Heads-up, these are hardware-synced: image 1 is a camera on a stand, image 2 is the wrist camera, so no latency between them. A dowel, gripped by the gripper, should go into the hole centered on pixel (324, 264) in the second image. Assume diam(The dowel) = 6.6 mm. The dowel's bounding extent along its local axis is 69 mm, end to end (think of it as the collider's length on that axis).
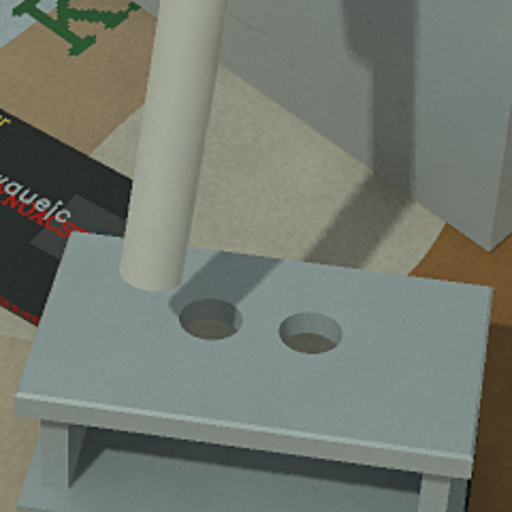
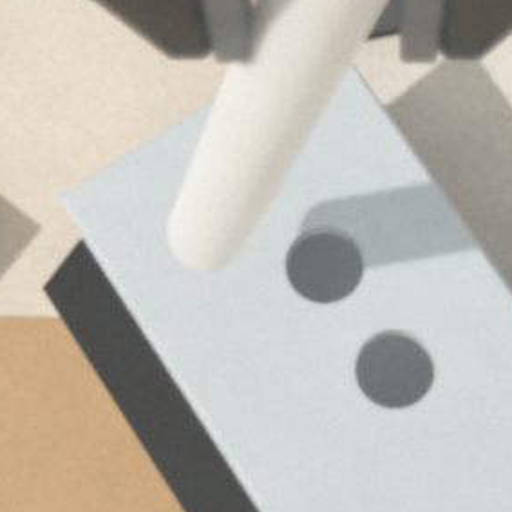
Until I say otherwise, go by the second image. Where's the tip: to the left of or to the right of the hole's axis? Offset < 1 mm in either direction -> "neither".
left

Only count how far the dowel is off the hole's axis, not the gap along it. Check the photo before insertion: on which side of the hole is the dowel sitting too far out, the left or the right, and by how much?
The left, 9.4 mm

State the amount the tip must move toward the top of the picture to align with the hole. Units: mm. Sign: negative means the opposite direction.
-0.3

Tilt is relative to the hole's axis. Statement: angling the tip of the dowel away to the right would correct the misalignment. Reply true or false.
true

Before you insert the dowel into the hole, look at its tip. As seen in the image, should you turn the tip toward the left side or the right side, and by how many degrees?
The right side, 10.0 degrees

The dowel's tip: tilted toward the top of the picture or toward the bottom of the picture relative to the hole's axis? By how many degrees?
0.4° down

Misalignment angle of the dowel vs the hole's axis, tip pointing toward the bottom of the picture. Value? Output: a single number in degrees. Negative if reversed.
0.4
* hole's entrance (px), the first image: [211, 319]
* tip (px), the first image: [151, 274]
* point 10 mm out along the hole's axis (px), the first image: [214, 248]
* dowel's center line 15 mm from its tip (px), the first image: [171, 148]
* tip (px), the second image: [208, 232]
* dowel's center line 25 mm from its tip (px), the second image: [246, 153]
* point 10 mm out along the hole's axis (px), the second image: [323, 239]
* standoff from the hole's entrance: 11.7 mm
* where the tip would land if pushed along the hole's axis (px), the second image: [217, 261]
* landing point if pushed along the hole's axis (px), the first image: [149, 358]
